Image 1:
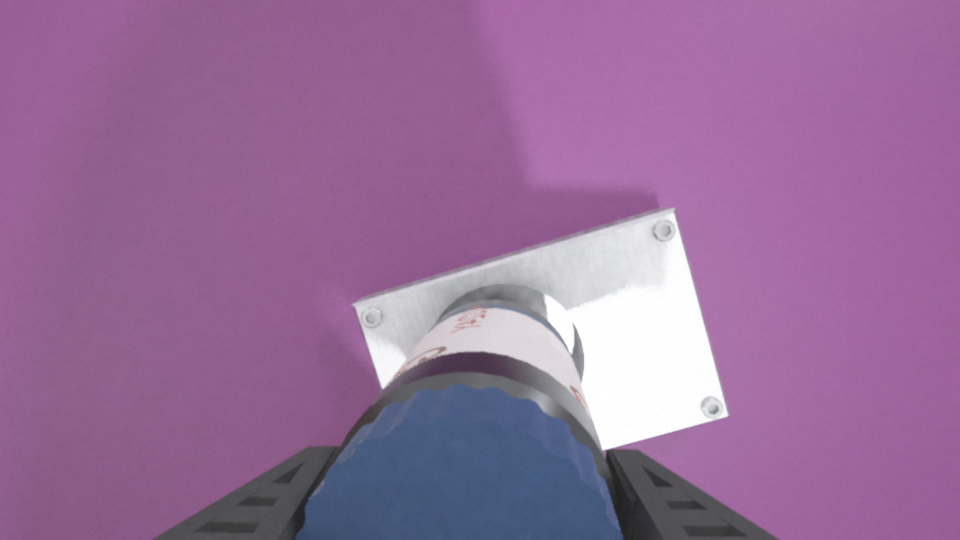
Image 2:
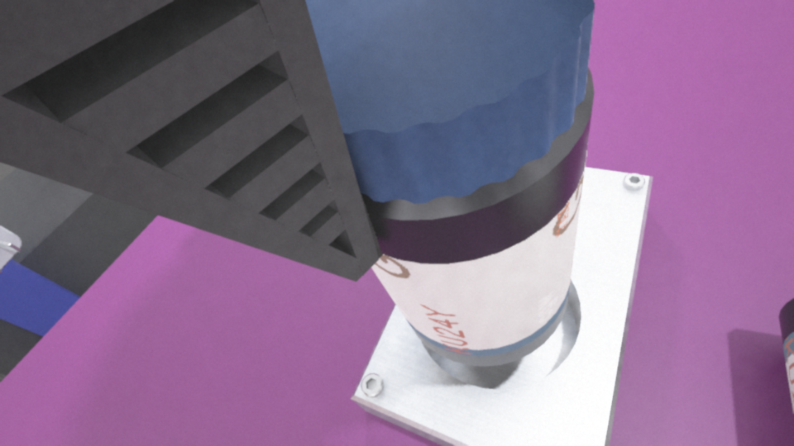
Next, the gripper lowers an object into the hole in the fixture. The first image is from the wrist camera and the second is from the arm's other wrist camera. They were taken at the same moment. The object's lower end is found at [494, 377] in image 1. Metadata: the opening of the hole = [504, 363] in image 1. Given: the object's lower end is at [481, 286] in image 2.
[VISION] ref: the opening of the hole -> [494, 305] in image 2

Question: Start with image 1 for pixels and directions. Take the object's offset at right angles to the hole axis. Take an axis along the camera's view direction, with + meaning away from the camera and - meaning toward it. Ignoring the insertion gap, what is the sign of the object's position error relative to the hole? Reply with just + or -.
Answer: -
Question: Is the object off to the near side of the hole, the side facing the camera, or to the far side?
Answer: near
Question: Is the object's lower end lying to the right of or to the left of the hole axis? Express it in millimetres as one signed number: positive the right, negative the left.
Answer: -2.9
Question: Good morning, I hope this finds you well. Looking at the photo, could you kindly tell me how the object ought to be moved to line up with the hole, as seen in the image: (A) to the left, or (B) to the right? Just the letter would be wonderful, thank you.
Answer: B
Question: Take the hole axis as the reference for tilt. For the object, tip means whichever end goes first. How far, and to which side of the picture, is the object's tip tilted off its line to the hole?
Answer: 2° to the right
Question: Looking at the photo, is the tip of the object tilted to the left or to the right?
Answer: To the right.
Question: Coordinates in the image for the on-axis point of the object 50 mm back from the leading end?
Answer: [478, 465]
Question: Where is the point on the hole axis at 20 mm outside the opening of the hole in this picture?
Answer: [504, 384]
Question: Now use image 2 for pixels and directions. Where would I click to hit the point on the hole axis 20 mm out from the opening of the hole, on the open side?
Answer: [489, 273]
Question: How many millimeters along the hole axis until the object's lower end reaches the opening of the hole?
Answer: 16.4 mm
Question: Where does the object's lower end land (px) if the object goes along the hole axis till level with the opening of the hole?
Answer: [486, 311]
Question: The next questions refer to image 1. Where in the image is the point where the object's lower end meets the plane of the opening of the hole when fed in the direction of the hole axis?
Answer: [495, 360]
